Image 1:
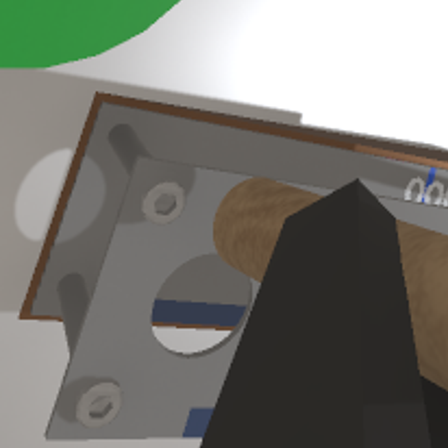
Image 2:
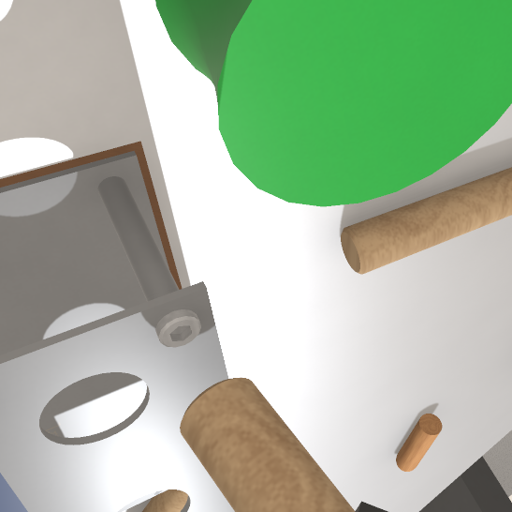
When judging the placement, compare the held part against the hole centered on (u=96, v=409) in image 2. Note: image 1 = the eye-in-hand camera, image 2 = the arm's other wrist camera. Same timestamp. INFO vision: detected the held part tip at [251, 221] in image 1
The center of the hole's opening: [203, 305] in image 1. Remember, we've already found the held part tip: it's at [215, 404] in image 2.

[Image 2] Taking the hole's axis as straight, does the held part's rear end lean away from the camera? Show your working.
Tip at [215, 404]
10 mm back along its center line: [249, 451]
If it were straight, that would be at [238, 454]
The difference has a component of 3.1 px away from the camera
At about 3.59 px/mm, that's 3.1 / 3.59 = 0.9 mm
Its rear end leans asin(0.9 / 10) = 5° that way, so its tip points toward the camera
=> yes
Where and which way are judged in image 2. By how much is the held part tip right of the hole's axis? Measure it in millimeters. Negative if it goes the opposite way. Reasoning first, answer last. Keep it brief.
Tip at [215, 404], hole at [96, 409]
Gap along the axis ≈ 8.4 mm
Pushed straight in, it lands at [197, 366]
Its miss has a component of 109.5 px right
Scale that way ≈ 6.92 px/mm
Offset = 109.5 / 6.92 = 15.8 mm
=> 15.8
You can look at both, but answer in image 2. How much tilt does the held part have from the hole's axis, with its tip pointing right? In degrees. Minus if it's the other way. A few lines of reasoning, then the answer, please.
Tip at [215, 404]
10 mm back along its center line: [249, 451]
If it were straight, that would be at [238, 454]
The difference has a component of 12.0 px right
At about 7.13 px/mm, that's 12.0 / 7.13 = 1.7 mm
Its rear end leans asin(1.7 / 10) = 10° that way, so its tip points left
=> -10
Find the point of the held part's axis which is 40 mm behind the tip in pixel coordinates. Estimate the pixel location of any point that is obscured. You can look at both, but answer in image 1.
[420, 295]
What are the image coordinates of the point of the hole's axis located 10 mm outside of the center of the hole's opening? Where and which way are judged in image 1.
[222, 337]
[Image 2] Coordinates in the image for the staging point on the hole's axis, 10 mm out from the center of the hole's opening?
[113, 460]
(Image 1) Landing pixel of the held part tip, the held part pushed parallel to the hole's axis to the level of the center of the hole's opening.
[233, 202]
